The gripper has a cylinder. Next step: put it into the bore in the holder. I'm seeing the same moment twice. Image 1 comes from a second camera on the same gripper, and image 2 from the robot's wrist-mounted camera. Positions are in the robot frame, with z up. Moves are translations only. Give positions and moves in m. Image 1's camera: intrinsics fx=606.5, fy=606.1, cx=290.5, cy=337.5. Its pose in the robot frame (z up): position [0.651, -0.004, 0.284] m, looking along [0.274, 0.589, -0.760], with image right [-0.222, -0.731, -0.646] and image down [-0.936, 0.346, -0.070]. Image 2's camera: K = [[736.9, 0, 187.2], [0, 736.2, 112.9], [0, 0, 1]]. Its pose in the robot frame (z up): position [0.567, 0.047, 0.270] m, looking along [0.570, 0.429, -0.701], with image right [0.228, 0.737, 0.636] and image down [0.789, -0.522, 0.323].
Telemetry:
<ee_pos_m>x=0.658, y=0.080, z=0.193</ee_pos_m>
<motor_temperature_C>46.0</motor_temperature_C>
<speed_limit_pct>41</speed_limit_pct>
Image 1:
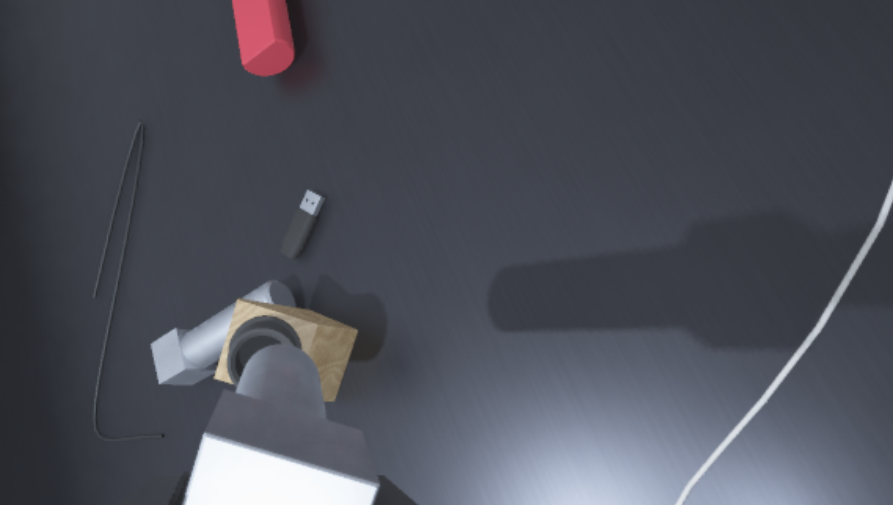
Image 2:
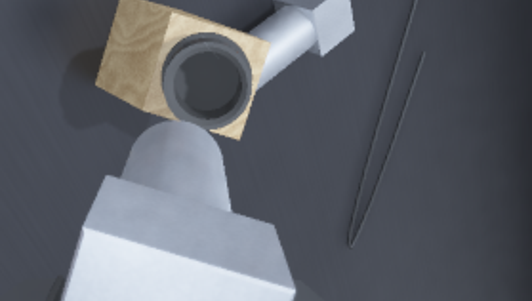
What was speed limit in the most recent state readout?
41%
